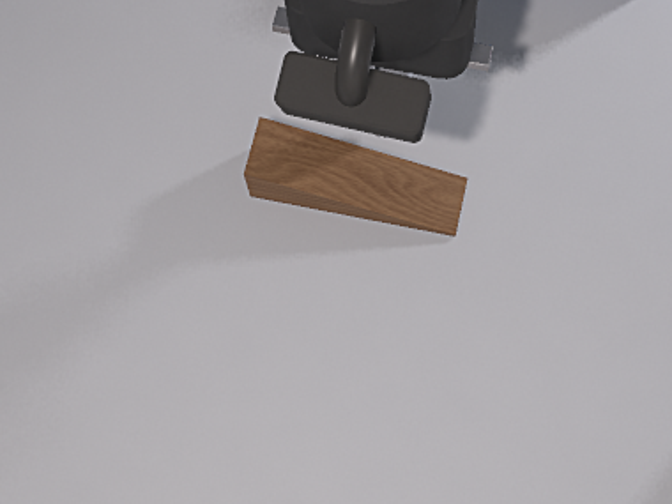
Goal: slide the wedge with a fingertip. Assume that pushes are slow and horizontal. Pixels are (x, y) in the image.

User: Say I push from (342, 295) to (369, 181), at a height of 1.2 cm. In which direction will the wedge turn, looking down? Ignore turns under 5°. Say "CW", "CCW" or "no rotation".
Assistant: CCW
